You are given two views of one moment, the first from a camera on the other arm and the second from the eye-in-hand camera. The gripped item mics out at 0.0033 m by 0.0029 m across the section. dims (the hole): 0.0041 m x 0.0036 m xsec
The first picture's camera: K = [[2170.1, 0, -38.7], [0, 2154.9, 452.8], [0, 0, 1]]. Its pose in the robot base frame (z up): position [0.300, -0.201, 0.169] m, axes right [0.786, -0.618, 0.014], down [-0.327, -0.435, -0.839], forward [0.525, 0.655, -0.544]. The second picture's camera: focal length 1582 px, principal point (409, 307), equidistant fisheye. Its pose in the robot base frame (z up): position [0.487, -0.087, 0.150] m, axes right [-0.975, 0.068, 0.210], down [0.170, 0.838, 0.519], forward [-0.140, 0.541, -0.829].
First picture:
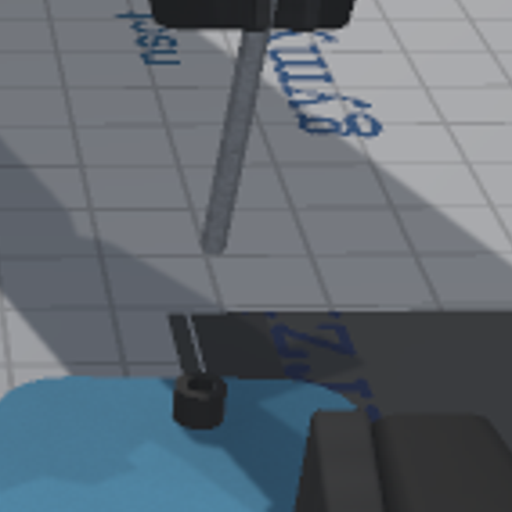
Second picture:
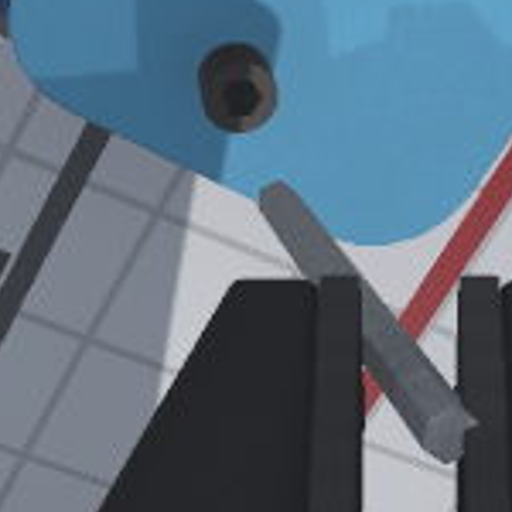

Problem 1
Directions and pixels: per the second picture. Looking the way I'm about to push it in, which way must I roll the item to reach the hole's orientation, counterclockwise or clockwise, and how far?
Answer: Clockwise, 21.6°.

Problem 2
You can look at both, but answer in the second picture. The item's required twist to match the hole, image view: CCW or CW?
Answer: CW

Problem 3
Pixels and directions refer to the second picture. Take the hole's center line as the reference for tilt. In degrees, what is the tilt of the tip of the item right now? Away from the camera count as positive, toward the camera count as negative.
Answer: +10.8°

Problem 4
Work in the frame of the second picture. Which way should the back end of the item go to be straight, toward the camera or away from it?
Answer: Away from the camera, by 10.8°.

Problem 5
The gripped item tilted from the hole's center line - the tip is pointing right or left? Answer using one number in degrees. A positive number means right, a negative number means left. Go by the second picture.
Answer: -6.3
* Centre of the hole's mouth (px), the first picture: (200, 385)
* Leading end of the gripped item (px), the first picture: (212, 248)
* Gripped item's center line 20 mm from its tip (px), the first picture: (238, 121)
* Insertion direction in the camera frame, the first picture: [-0.01, 0.84, 0.54]
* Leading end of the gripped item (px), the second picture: (276, 199)
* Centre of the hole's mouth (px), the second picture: (240, 98)
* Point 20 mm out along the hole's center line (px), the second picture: (269, 200)
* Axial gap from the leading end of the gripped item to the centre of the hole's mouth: 20.8 mm
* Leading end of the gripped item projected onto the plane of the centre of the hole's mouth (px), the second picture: (244, 93)
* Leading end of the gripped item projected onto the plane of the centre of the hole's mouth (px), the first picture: (200, 387)
